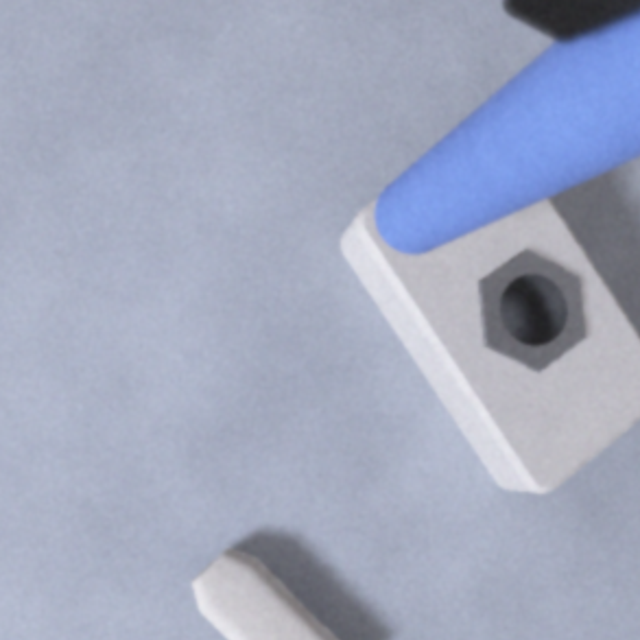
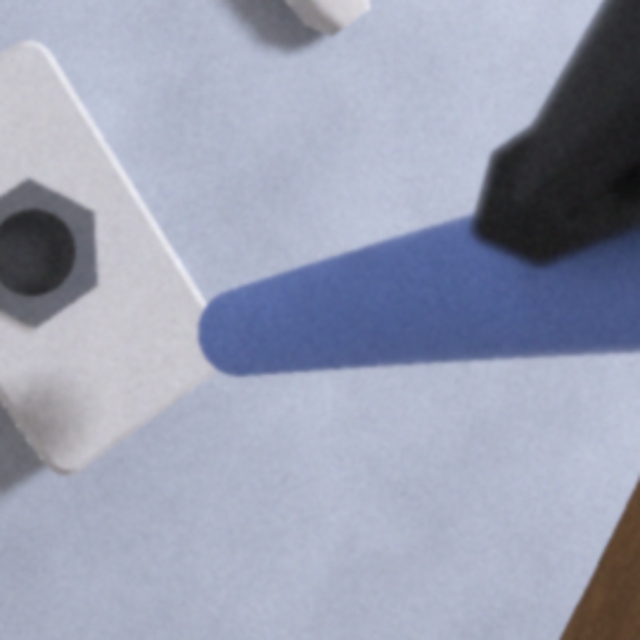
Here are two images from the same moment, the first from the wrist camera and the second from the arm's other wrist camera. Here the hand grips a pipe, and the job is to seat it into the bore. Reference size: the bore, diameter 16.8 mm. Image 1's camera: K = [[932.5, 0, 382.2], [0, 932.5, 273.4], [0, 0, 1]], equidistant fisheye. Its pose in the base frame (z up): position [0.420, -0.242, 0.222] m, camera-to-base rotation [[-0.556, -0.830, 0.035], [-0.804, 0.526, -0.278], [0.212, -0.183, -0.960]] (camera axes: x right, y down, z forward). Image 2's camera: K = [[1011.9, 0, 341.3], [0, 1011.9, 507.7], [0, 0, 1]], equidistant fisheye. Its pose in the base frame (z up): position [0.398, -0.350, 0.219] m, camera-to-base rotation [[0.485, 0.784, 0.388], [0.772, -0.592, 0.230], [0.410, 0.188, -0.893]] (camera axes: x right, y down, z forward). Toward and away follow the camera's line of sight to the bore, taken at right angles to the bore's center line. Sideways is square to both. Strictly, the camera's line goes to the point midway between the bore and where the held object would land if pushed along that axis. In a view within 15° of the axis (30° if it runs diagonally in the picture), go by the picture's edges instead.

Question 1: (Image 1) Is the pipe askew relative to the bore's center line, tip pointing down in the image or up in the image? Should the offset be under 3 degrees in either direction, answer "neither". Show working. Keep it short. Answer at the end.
Tip at [413, 215]
50 mm back along its center line: [492, 164]
If it were straight, that would be at [494, 135]
The difference has a component of 25.0 px down in the image
At about 6.67 px/mm, that's 25.0 / 6.67 = 3.7 mm
Its tail end leans asin(3.7 / 50) = 4° that way, so its tip points up in the image
Answer: up
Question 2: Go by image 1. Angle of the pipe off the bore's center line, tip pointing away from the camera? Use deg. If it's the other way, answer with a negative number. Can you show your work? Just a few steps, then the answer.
If it were straight, the pipe would be seen about 20° from end-on
It's seen about 16° from end-on
Its tail end leans 20 - 16 = 4° closer to the camera, so its tip points farther from the camera
Answer: 4
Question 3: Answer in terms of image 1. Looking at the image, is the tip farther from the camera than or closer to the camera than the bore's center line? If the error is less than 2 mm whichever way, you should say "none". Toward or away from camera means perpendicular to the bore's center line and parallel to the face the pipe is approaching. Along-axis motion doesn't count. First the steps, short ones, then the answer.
Tip at [413, 215], bore at [534, 309]
Gap along the axis ≈ 23.3 mm
Pushed straight in, it lands at [387, 240]
Its miss has a component of 88.5 px closer to the camera
Scale that way ≈ 4.14 px/mm
Offset = 88.5 / 4.14 = 21.4 mm
Answer: closer
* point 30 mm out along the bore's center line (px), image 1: [588, 287]
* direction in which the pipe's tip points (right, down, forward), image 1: [-0.20, 0.09, 0.97]
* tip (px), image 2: [239, 332]
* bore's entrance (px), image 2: [32, 252]
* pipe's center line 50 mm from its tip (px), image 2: [362, 308]
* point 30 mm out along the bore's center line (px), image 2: [54, 242]
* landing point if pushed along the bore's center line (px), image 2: [202, 329]
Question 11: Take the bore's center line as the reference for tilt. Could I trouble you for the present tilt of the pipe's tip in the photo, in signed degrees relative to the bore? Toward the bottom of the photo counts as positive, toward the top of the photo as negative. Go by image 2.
+5°
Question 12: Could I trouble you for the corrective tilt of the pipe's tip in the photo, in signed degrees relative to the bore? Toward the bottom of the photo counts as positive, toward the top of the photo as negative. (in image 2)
-5°
